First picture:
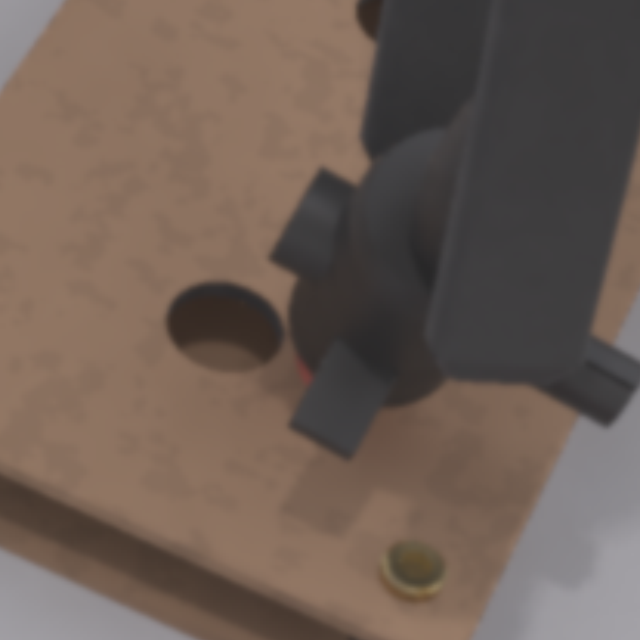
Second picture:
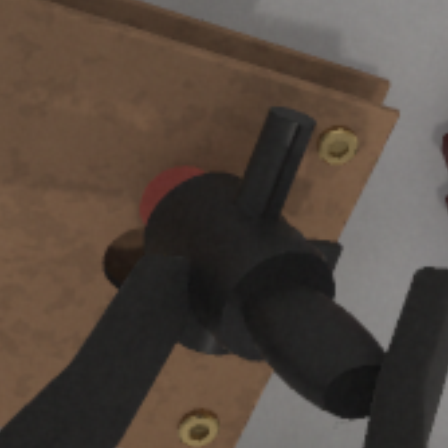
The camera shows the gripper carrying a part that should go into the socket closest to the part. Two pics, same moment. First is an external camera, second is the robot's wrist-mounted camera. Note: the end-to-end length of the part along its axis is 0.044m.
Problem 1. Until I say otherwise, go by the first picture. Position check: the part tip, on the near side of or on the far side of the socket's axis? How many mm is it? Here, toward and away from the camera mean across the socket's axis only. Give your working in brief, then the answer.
The first picture: tip at (347, 360), socket at (225, 326)
The second picture: tip at (173, 196), socket at (145, 261)
Let g be the gap along the axis, d the offset away from the first picture's camera, and s the offset to the right in the first picture
s ≈ 9.2 mm
In the first picture it looks 0.0 mm out along the axis: 0.68 g + 0.74 d - 0.02 s = 0.0
In the second picture it looks 2.9 mm across the axis (right is positive): -0.98 d + 0.21 s = 2.9
Solving: g = 1.3 mm, d = -1.0 mm
So: Near side, 1.0 mm

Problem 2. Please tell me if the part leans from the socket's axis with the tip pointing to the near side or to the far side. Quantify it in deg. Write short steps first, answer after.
Tip at (347, 360)
20 mm back along its center line: (425, 257)
If it were straight, that would be at (416, 164)
The difference has a component of 71.9 px to the near side
At about 10.89 px/mm, that's 71.9 / 10.89 = 6.6 mm
Its back end leans asin(6.6 / 20) = 19° that way, so its tip points to the far side
So: Far side, 19 degrees

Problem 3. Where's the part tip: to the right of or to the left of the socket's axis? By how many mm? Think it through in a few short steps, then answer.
Tip at (347, 360), socket at (225, 326)
Gap along the axis ≈ 1.4 mm
Pushed straight in, it lands at (343, 373)
Its miss has a component of 126.7 px right
Scale that way ≈ 13.71 px/mm
Offset = 126.7 / 13.71 = 9.2 mm
So: Right, 9.2 mm

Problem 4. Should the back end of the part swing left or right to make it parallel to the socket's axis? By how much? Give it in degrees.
Left, 7 degrees

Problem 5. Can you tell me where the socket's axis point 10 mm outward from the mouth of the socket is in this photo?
(251, 232)

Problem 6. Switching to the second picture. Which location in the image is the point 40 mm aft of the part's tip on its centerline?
(340, 370)

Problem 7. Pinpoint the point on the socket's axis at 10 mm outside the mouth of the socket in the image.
(144, 310)

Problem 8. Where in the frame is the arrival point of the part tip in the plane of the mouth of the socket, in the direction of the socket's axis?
(173, 190)

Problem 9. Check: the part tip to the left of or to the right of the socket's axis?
Right

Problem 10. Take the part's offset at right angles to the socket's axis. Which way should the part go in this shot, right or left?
It should go left.
